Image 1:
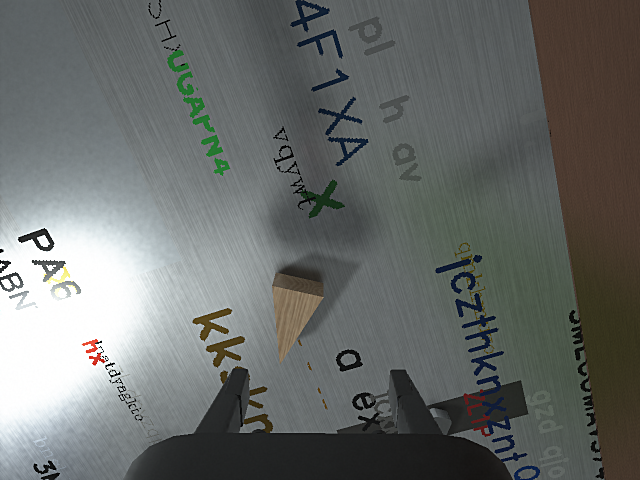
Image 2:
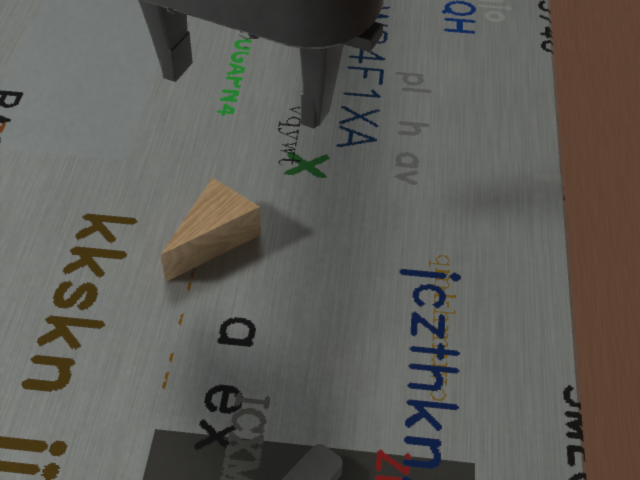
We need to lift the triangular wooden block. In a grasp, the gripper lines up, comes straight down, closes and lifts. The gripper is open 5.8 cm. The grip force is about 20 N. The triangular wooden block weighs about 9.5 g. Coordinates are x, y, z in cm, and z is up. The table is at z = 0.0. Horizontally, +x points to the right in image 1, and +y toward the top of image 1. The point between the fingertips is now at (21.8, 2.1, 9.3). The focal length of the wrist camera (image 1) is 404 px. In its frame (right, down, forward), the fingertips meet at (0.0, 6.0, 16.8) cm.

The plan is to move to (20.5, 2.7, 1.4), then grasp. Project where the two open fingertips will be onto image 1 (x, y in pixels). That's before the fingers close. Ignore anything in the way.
(250, 289) and (347, 290)

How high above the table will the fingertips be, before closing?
1.4 cm

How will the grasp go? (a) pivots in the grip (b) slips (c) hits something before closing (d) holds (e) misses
d

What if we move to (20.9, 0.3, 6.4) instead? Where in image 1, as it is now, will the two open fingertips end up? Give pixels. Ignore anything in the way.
(244, 377) and (361, 377)

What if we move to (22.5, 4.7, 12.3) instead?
(253, 378) and (432, 379)

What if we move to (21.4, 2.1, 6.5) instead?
(252, 345) and (373, 346)

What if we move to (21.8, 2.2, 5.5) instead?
(261, 334) and (376, 334)
